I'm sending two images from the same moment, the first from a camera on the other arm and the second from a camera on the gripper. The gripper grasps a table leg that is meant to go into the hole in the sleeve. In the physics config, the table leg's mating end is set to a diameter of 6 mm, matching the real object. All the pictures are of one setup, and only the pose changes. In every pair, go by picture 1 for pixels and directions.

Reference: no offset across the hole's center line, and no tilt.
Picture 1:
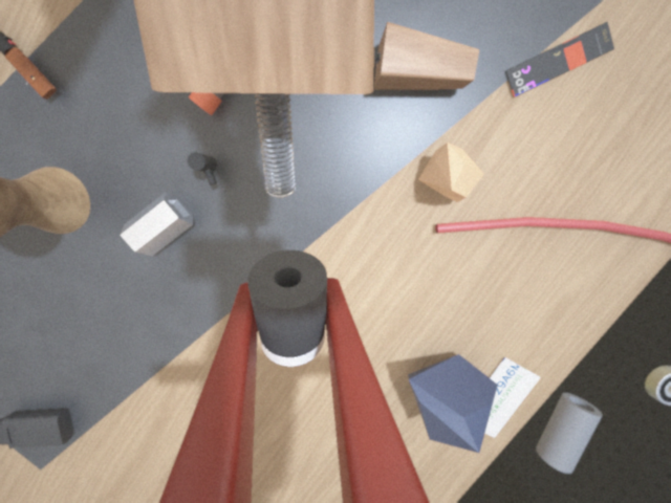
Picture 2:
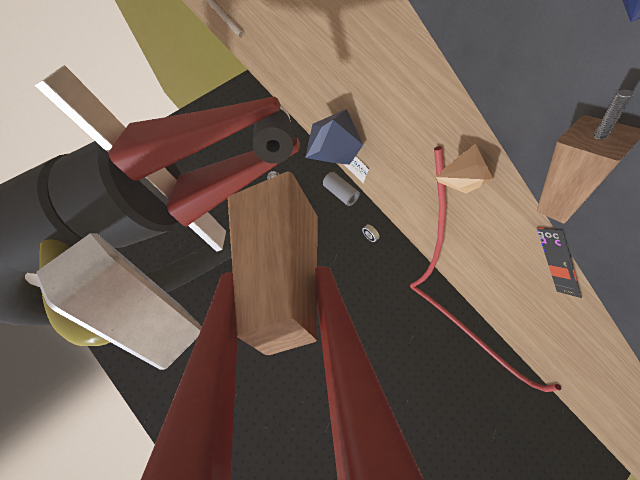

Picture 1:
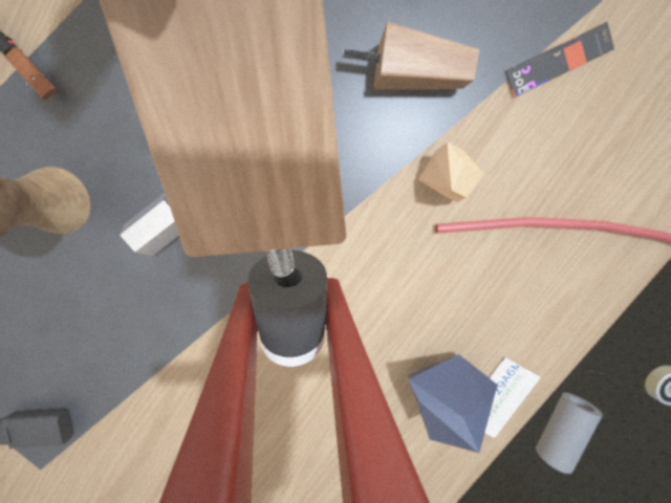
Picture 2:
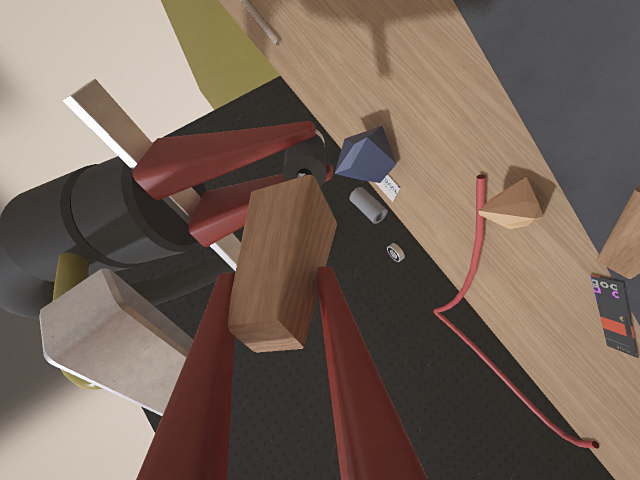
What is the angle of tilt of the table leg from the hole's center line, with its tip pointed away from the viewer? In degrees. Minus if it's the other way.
5.7

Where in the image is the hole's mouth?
[288, 276]

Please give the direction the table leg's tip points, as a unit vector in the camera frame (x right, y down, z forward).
[0.00, 0.65, 0.76]

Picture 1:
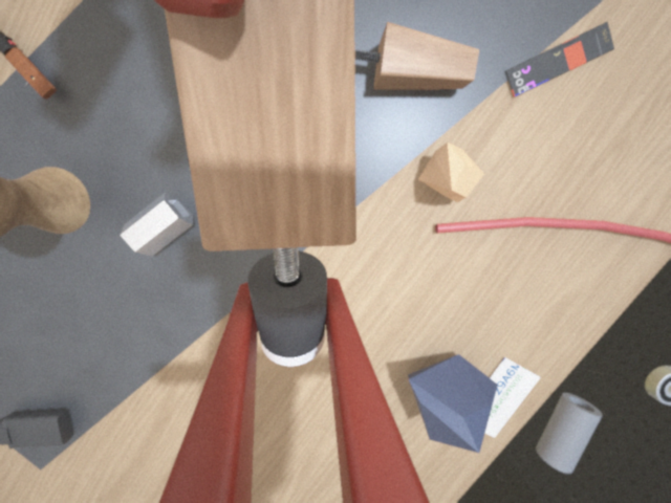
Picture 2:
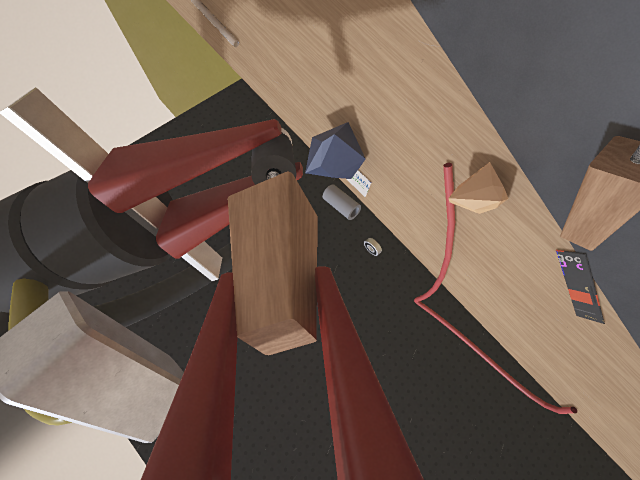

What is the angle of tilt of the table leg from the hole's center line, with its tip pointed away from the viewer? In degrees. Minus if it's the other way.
1.2

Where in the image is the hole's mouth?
[288, 276]

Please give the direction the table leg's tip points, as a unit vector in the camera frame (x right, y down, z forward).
[-0.05, 0.72, 0.70]

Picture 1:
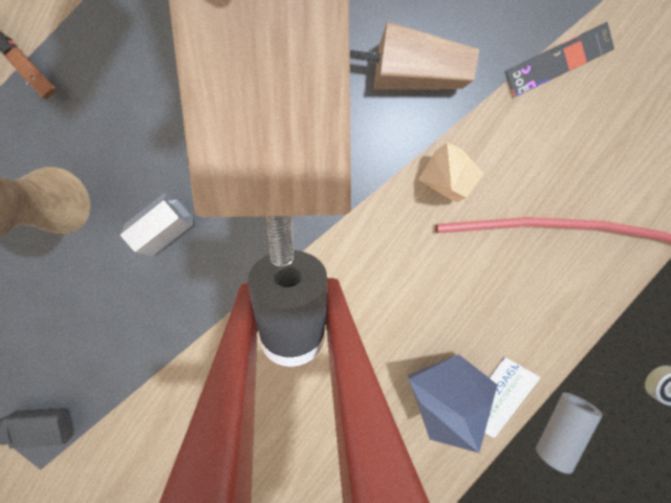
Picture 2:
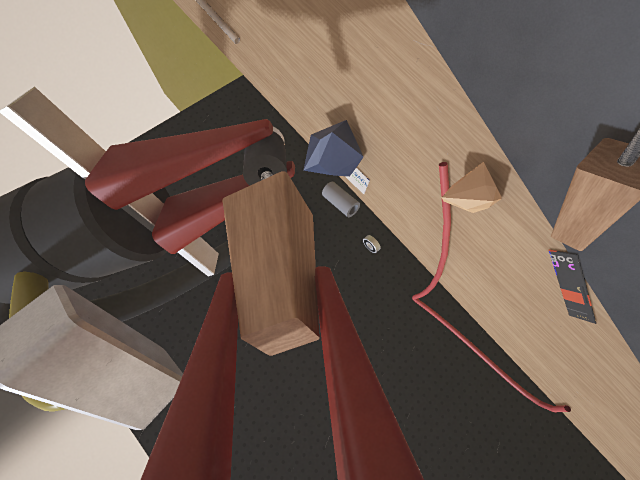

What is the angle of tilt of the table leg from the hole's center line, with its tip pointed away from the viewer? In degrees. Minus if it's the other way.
-2.6

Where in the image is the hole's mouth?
[288, 276]

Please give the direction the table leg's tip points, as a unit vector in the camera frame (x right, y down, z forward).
[-0.06, 0.76, 0.64]

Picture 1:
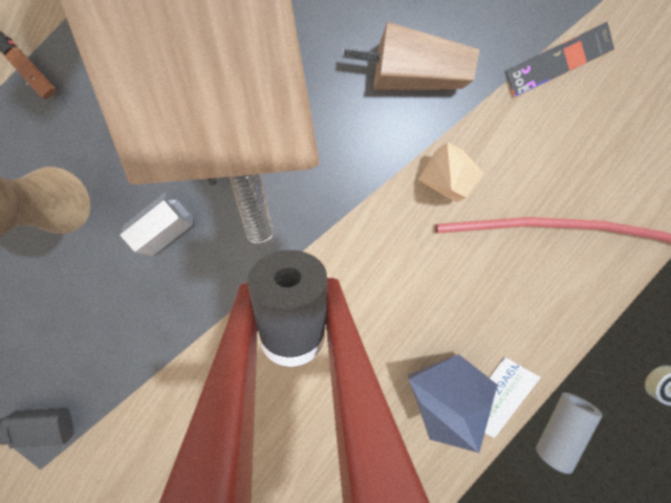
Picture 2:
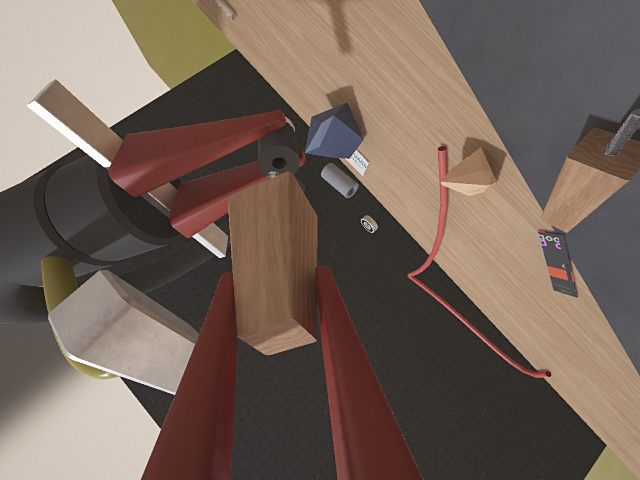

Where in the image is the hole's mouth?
[288, 276]

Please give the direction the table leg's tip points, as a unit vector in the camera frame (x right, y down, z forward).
[0.03, 0.73, 0.68]

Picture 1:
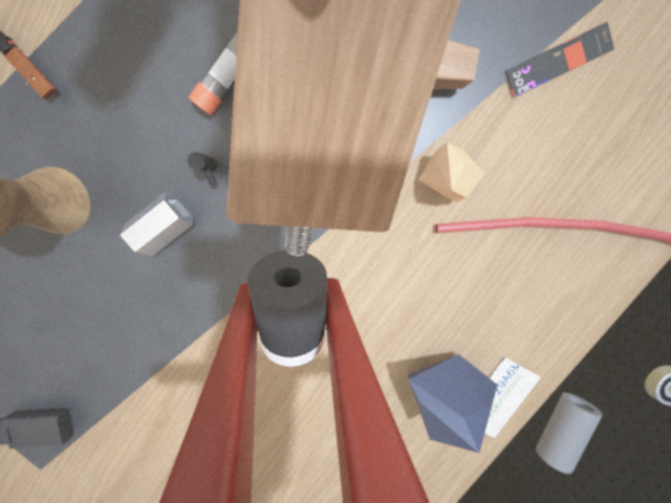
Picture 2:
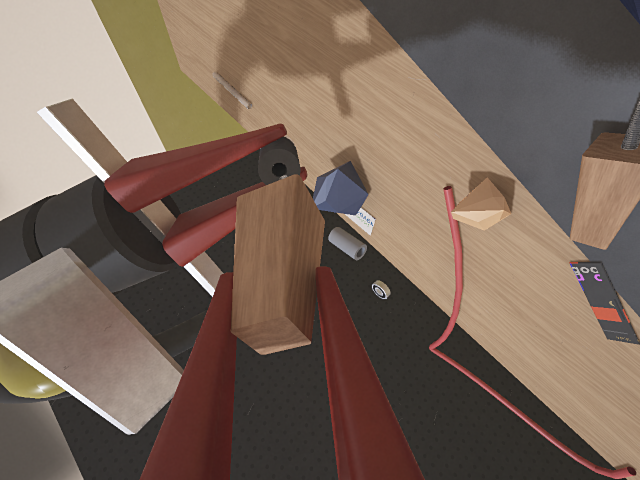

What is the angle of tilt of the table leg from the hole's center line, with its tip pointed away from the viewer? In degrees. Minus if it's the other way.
9.5

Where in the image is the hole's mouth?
[288, 276]

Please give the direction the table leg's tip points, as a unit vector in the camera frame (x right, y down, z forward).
[-0.20, 0.61, 0.76]
